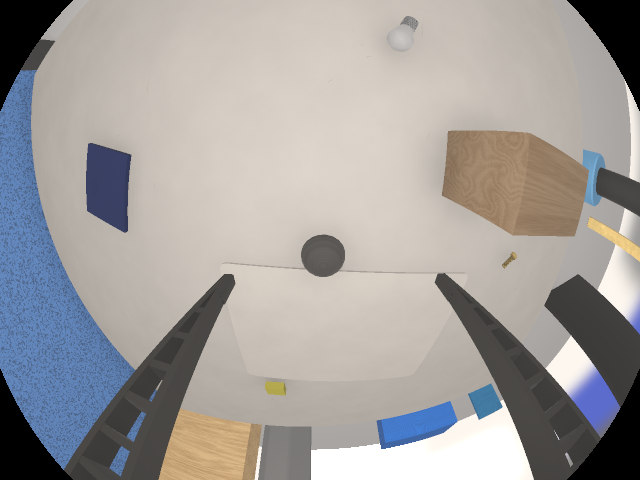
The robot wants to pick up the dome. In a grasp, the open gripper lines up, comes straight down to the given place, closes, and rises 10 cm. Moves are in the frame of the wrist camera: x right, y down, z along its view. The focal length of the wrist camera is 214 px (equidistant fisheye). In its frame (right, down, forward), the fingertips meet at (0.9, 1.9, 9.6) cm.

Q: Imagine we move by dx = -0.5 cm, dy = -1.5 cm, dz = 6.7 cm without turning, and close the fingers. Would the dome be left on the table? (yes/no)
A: yes

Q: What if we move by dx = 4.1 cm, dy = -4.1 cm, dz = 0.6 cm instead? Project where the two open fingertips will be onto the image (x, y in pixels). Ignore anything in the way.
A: (321, 193) and (484, 204)

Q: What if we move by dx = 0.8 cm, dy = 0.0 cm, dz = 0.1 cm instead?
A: (250, 279) and (446, 276)

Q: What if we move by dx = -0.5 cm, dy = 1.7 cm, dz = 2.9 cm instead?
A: (247, 296) and (405, 296)

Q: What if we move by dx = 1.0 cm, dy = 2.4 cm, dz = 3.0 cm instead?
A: (270, 308) and (423, 305)

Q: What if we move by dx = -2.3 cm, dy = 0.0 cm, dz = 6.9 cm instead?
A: (240, 263) and (364, 264)

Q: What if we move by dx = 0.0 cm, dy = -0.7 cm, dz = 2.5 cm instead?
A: (250, 259) and (415, 259)

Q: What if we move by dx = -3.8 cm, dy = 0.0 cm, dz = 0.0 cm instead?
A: (173, 274) and (364, 281)

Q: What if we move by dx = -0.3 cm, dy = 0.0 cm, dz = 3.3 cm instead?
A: (249, 269) and (405, 270)
